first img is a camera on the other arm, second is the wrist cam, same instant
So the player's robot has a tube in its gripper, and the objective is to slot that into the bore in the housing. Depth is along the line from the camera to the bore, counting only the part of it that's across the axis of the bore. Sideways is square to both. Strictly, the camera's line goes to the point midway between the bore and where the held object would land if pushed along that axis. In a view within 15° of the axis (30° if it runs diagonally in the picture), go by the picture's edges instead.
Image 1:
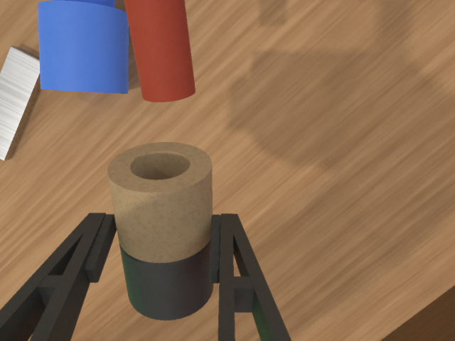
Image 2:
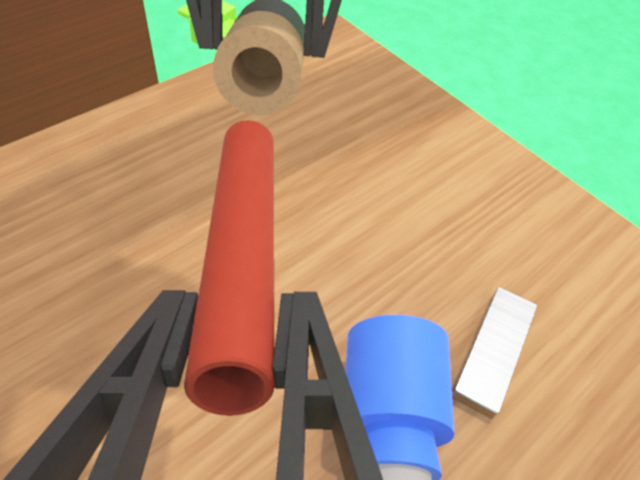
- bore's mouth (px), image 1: (160, 164)
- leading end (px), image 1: (169, 93)
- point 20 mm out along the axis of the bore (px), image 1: (152, 72)
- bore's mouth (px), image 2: (257, 73)
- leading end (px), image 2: (248, 143)
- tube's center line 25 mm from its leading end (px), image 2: (244, 195)
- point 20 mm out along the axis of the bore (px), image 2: (247, 101)
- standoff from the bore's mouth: 0.011 m
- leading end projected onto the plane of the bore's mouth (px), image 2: (254, 126)
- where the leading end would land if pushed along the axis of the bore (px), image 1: (172, 136)
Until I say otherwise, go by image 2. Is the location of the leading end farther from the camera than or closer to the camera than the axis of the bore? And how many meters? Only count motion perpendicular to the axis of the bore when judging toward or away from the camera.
0.014 m farther
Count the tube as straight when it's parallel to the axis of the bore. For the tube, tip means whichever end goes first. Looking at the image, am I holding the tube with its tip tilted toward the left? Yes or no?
Yes
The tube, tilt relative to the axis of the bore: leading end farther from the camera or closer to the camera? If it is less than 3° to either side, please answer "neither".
neither
